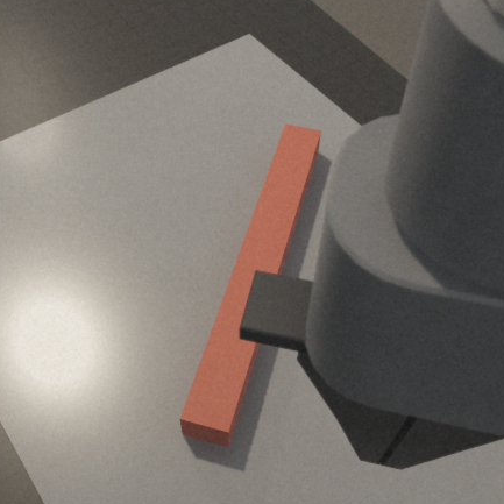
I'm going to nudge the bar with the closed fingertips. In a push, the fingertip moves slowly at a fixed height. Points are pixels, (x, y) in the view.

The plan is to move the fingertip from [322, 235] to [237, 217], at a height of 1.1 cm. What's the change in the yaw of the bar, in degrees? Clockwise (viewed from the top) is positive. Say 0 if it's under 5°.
-23
